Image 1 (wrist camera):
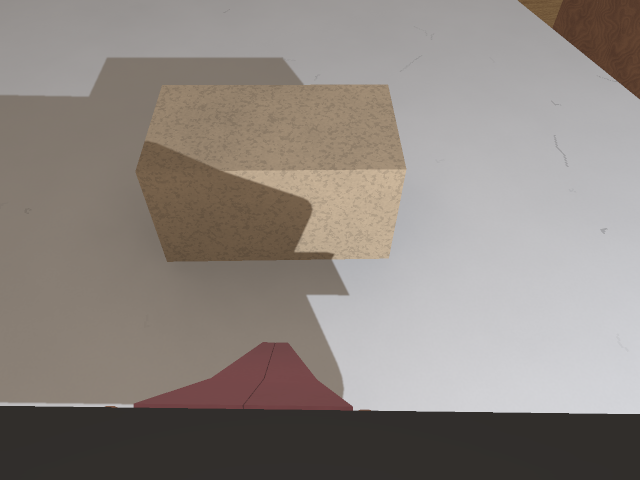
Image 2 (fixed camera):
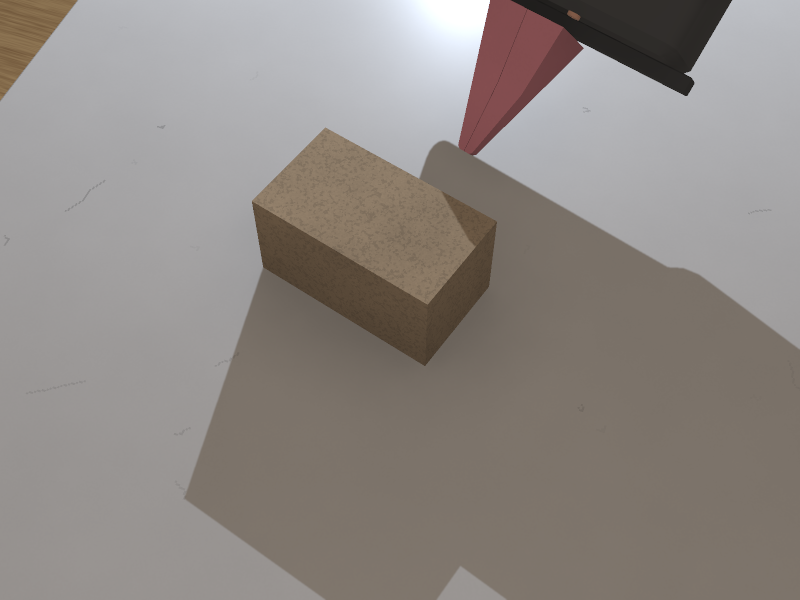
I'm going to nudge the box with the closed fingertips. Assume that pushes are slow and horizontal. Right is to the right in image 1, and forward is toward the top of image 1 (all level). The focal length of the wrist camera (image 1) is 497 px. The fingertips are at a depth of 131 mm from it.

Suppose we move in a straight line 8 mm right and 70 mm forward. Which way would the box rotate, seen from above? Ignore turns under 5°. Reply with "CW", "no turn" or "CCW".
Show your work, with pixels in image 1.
The push goes from (275, 350) to (310, 171).
In image 1, it goes mostly up.
The center of mass is at (277, 173). Projected to the push's height, it's at (278, 188).
The push's line passes right of the center of mass.
Pushing up, right of the center of mass, turns it counterclockwise.
Answer: CCW

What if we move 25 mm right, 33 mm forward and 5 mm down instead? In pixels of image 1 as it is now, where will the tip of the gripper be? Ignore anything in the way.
(362, 262)

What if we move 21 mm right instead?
(354, 350)
